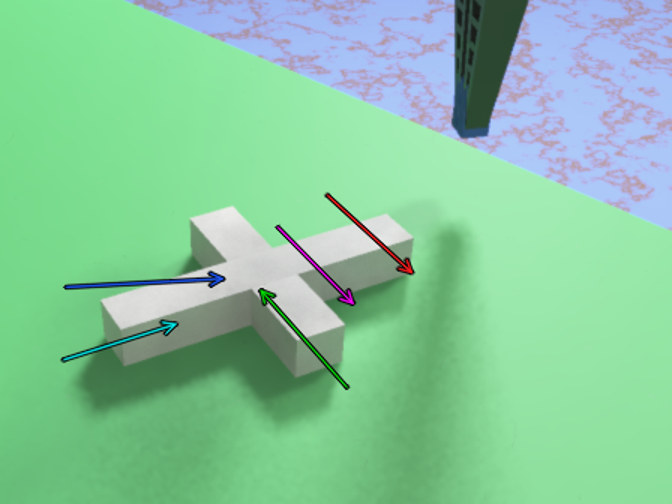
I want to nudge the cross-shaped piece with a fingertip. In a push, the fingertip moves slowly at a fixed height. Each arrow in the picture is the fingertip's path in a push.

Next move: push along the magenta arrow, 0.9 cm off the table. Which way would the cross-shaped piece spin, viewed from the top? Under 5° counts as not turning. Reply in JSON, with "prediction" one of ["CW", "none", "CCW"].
{"prediction": "CW"}
